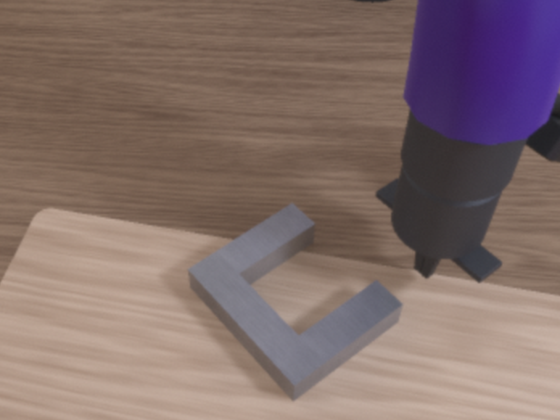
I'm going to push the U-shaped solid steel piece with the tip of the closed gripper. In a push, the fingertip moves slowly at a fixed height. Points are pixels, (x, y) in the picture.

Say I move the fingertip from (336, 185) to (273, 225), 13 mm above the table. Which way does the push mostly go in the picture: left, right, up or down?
left

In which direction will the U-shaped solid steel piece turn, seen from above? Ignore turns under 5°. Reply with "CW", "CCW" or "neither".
CCW
